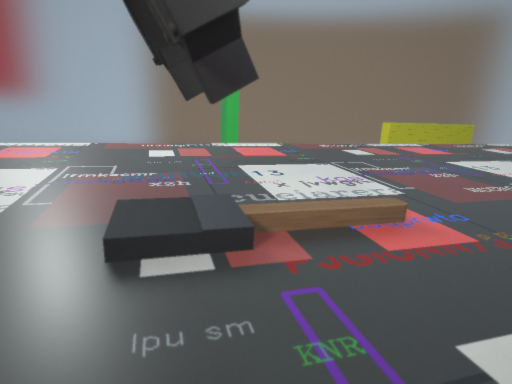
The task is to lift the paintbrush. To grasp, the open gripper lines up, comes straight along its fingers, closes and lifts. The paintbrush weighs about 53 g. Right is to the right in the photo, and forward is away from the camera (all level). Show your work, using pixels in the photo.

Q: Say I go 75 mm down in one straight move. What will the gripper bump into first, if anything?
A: Path of the gripper's tip: (214, 91) to (213, 234)
Height above the table: 78 mm to 3 mm
After 61 mm, a finger hits the paintbrush at (188, 201).
Answer: The paintbrush
